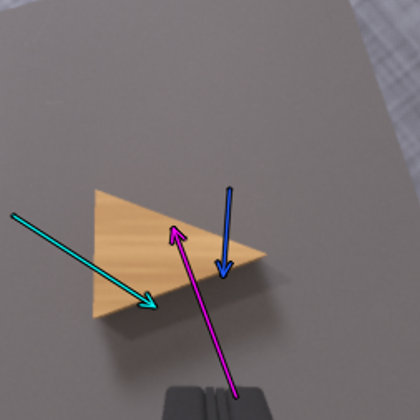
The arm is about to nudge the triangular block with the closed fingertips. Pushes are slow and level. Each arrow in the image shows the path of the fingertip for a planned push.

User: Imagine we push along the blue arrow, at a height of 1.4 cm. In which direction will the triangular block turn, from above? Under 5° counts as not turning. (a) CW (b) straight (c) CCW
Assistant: a
